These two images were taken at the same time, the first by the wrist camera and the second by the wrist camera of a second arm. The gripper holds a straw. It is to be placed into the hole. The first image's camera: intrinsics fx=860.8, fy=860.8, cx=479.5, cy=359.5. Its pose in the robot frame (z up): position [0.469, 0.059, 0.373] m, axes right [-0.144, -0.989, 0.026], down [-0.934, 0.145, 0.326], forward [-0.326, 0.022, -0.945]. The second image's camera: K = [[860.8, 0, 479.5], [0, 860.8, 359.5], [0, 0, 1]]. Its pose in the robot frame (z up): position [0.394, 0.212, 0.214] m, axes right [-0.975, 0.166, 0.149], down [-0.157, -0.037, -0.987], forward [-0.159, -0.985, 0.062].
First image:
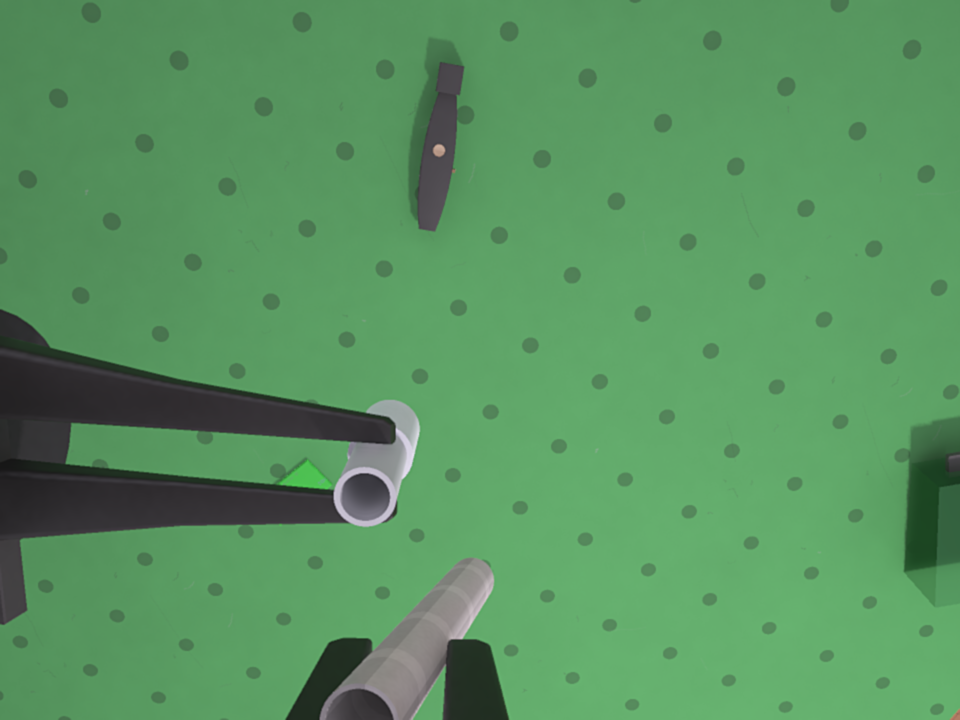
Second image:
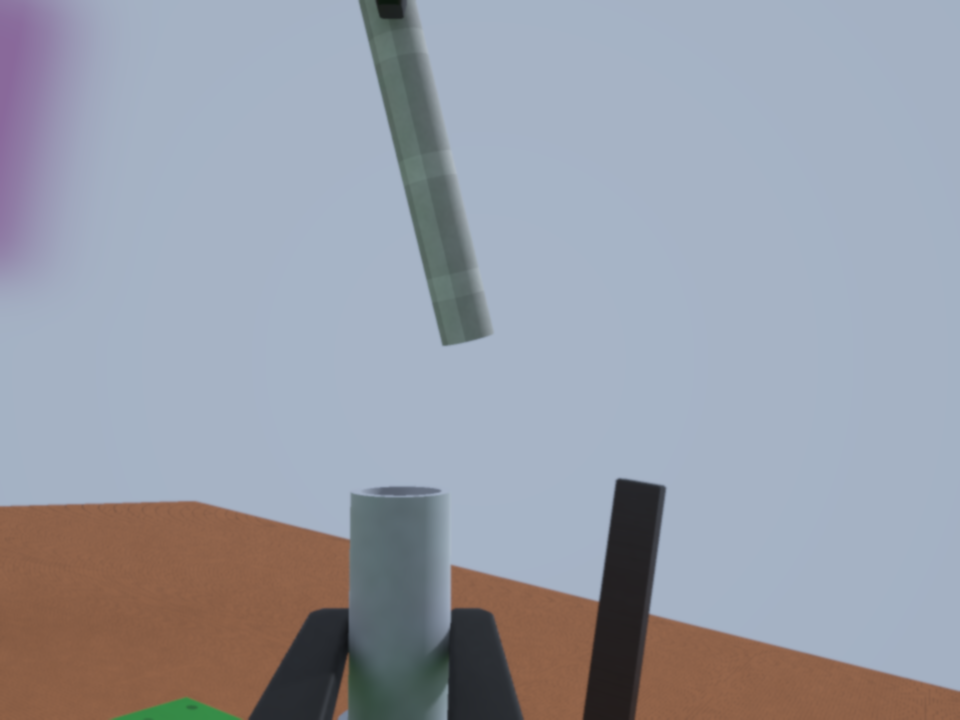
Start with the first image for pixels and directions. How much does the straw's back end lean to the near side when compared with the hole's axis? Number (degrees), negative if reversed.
12

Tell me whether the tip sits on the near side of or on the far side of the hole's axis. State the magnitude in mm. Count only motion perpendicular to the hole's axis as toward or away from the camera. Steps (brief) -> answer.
The first image: tip at (471, 580), hole at (365, 497)
The second image: tip at (468, 339), hole at (401, 490)
Let g be the gap along the axis, d the offset away from the first image's camera, and s the offset to the right in the first image
s ≈ 24.9 mm
In the first image it looks 8.4 mm out along the axis: 0.36 g + 0.92 d - 0.17 s = 8.4
In the second image it looks 24.9 mm out along the axis: 0.99 g - 0.03 d + 0.11 s = 24.9
Solving: g = 22.5 mm, d = 4.9 mm
Final answer: Far side, 4.9 mm

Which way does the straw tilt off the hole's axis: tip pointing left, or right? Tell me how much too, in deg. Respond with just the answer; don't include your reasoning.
Right, 11°

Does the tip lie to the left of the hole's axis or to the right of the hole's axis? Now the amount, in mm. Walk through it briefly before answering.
Tip at (471, 580), hole at (365, 497)
Gap along the axis ≈ 22.4 mm
Pushed straight in, it lands at (472, 536)
Its miss has a component of 112.2 px right
Scale that way ≈ 4.5 px/mm
Offset = 112.2 / 4.5 = 24.9 mm
Final answer: Right, 24.9 mm
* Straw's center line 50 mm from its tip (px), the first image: (417, 650)
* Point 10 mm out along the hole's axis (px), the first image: (359, 513)
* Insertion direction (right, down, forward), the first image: [-0.01, -0.19, 0.98]
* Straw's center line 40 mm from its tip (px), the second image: (410, 98)
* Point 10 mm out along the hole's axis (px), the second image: (401, 418)
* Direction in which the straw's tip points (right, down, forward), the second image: [0.23, 0.97, 0.12]
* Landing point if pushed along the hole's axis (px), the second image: (467, 474)

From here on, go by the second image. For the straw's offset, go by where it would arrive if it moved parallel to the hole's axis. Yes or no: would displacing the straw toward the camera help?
Yes

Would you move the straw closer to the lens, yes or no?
Yes
